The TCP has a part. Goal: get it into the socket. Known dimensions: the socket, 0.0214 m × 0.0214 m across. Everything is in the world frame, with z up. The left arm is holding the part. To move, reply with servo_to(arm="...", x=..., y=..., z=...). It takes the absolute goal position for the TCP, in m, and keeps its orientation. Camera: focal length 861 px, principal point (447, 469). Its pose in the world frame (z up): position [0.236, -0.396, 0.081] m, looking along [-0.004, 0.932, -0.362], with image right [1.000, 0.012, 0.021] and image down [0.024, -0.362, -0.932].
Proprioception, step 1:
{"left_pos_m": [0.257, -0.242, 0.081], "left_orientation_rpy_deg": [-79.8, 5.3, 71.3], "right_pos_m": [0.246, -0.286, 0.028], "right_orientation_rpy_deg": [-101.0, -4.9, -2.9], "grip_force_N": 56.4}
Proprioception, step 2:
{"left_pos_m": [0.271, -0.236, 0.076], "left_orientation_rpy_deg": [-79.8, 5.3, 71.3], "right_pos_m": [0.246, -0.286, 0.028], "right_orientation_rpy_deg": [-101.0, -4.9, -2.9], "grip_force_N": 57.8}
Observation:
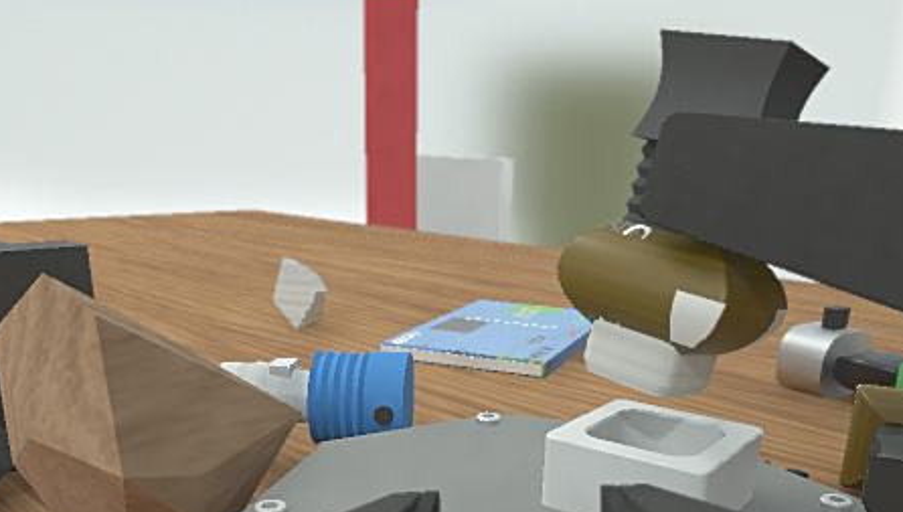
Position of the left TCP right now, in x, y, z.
[0.271, -0.236, 0.076]
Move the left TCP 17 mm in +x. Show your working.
Now at [0.271, -0.236, 0.076]
Move by [0.017, 0.000, 0.000]
x: 0.271 + 0.017 = 0.288
y: -0.236 + 0.000 = -0.236
z: 0.076 + 0.000 = 0.076
Answer: servo_to(arm="left", x=0.288, y=-0.236, z=0.076)
